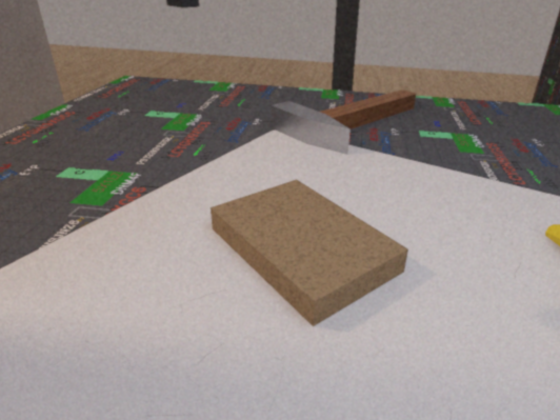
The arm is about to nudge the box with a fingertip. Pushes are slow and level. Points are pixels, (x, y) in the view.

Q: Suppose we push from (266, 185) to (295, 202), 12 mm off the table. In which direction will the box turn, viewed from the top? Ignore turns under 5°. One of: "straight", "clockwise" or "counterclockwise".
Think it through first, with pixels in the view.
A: In the view, it goes mostly right.
The center of mass is at (303, 238).
The push's line passes above the center of mass.
Pushing right, above the center of mass, turns it clockwise.
Answer: clockwise
